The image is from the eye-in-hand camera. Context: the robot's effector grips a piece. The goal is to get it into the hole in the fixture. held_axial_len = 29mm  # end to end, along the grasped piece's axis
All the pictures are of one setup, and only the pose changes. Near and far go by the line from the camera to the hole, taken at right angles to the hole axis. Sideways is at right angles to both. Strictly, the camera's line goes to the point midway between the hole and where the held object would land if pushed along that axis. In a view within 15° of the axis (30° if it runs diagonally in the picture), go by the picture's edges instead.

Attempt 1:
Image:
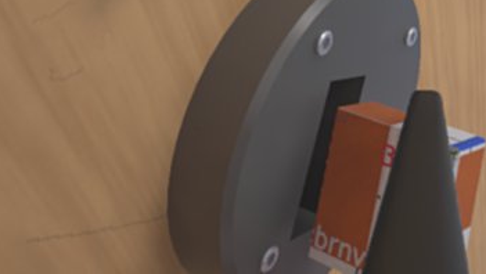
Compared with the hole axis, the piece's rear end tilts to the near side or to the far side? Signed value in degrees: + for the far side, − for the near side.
-6.8
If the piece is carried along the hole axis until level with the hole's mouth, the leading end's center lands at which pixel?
(321, 167)

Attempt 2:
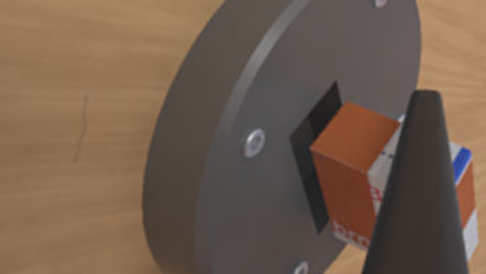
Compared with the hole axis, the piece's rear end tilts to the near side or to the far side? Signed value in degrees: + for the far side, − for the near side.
-0.1
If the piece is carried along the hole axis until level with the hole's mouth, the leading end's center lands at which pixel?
(326, 164)

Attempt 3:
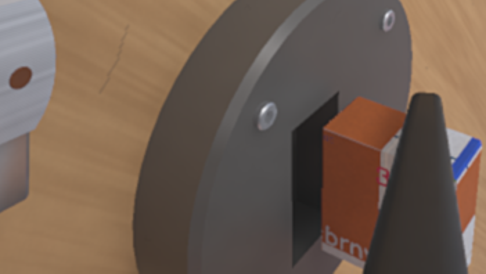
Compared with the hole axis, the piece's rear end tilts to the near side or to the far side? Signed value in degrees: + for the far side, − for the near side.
0.0
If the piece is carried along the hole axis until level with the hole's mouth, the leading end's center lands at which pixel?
(325, 166)

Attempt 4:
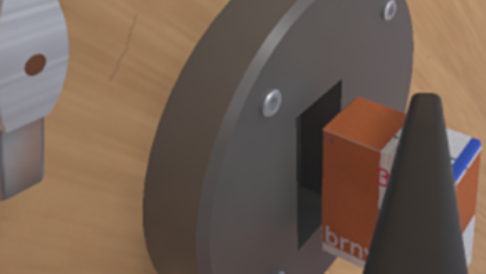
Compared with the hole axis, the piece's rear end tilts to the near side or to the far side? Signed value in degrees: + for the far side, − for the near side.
0.0
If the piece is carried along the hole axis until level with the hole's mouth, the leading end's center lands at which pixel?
(319, 164)

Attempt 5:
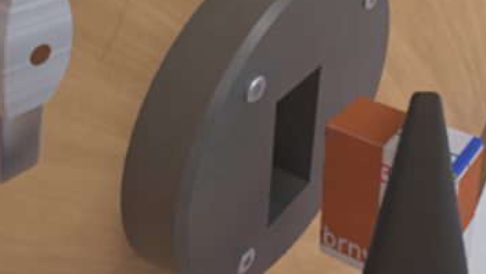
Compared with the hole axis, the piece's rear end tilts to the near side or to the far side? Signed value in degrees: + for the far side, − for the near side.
-5.3
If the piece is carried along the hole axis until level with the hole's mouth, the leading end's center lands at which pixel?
(291, 149)
